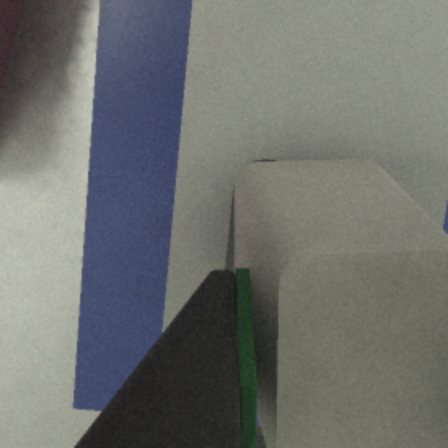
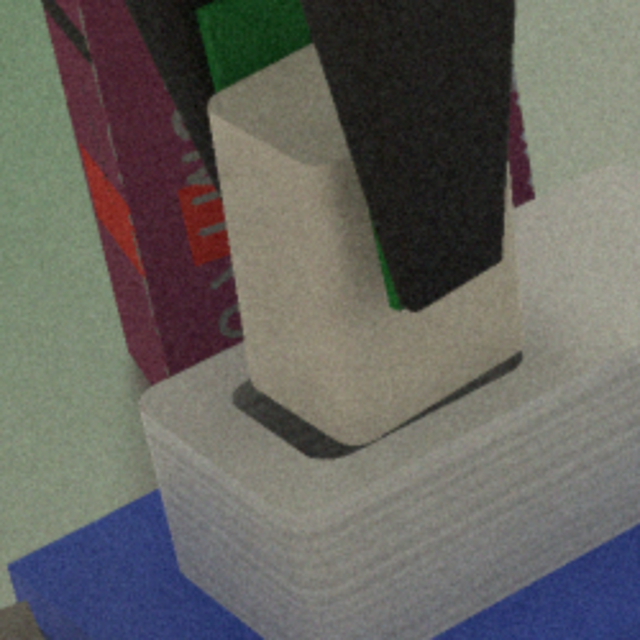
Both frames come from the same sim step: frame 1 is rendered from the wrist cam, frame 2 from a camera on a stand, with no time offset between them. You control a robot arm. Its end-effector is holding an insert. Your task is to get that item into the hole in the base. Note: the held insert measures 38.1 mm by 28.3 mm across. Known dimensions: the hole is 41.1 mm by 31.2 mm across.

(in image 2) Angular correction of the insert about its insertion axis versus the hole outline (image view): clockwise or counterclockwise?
clockwise
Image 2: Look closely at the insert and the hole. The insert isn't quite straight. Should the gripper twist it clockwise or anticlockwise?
clockwise
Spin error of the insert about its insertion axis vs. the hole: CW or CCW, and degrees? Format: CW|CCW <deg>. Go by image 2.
CCW 6
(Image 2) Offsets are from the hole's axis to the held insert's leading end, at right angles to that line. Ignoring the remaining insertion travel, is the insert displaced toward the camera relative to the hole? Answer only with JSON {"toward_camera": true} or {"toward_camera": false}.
{"toward_camera": false}
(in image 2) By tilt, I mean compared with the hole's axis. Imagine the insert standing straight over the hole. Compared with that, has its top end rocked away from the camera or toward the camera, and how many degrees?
Toward the camera, 5 degrees.
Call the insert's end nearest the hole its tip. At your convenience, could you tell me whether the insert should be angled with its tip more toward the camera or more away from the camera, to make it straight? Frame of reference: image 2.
Toward
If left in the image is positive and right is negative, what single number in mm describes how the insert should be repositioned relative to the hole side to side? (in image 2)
+2.3 mm
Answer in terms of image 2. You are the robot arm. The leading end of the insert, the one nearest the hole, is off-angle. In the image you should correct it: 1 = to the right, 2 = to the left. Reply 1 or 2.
1
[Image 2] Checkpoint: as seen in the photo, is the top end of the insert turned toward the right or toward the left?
right
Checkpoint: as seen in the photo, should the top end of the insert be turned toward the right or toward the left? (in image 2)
left
